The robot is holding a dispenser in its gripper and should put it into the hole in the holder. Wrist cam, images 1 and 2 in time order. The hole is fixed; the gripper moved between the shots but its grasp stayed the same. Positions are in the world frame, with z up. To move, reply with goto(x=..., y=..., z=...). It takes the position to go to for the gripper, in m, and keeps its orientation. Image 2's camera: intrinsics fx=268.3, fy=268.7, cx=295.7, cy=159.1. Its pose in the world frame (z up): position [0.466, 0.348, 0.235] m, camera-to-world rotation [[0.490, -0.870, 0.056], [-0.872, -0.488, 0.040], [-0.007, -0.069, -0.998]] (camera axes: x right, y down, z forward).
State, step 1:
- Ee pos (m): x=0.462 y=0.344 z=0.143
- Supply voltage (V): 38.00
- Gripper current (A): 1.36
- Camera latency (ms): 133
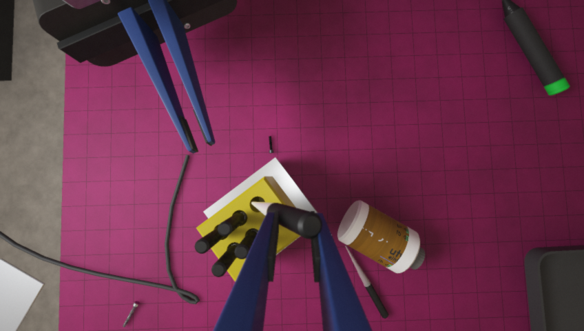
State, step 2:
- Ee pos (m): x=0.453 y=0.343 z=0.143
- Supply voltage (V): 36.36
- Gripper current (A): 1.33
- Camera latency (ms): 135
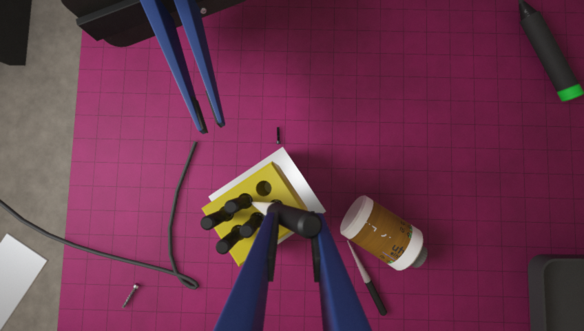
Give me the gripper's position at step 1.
x=0.462 y=0.344 z=0.143

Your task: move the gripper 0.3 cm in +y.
goto(x=0.453, y=0.346, z=0.143)
